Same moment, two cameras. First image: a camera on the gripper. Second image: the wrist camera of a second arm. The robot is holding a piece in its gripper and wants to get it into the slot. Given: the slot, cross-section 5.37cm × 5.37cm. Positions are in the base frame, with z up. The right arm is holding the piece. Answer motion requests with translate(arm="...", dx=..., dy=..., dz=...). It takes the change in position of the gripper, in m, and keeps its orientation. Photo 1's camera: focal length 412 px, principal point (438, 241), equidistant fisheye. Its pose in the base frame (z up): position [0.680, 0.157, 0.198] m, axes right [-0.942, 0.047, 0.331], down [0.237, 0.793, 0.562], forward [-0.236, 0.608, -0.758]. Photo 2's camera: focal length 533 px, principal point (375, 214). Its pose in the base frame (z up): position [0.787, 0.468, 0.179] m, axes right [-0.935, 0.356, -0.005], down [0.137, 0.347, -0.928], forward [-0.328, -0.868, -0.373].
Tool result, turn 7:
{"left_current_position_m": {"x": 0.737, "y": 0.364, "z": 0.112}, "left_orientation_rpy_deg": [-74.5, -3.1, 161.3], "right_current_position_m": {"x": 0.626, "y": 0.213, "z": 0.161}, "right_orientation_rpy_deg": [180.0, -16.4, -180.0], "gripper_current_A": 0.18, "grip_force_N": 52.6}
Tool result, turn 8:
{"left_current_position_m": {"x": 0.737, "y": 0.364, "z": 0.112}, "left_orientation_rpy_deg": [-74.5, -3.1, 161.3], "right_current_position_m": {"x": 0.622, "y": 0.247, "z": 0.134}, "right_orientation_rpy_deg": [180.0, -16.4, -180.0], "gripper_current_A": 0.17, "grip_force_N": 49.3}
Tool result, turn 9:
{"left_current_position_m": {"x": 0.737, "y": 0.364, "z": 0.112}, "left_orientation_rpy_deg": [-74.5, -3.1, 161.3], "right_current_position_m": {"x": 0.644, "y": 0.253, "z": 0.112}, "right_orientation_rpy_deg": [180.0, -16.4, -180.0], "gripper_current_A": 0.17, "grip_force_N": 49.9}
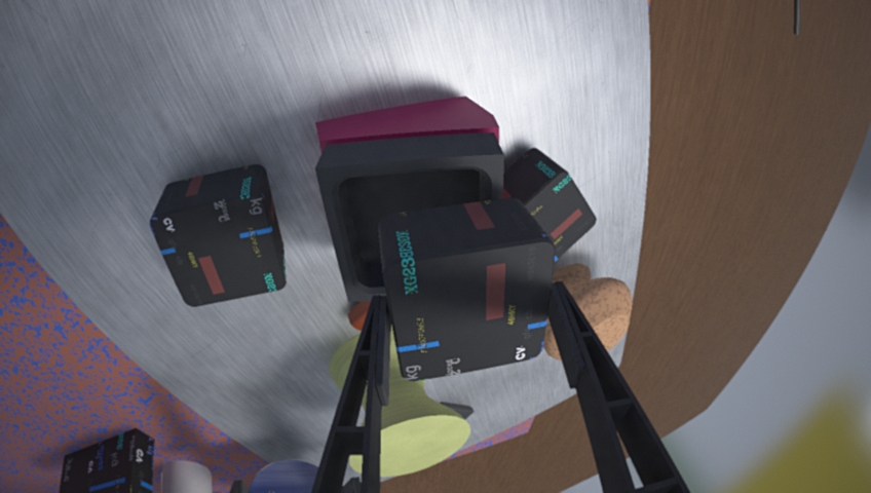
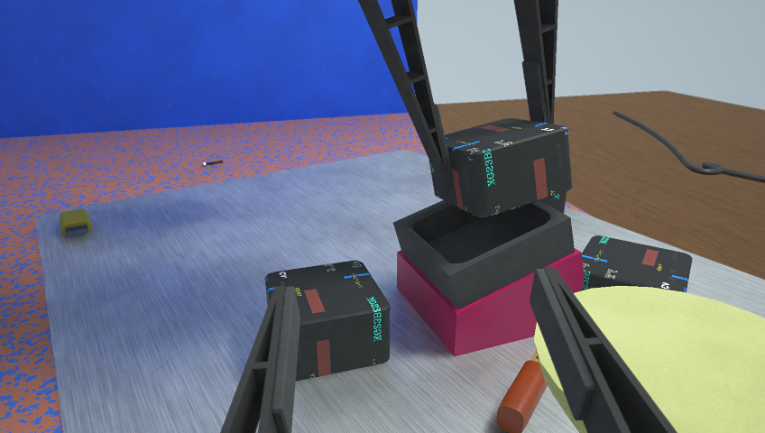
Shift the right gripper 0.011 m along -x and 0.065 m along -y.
translate(arm="right", dx=-0.011, dy=-0.065, dz=0.000)
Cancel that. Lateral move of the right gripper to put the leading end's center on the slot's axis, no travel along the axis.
translate(arm="right", dx=0.013, dy=-0.006, dz=-0.004)
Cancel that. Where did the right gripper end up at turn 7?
{"x": 0.626, "y": 0.213, "z": 0.161}
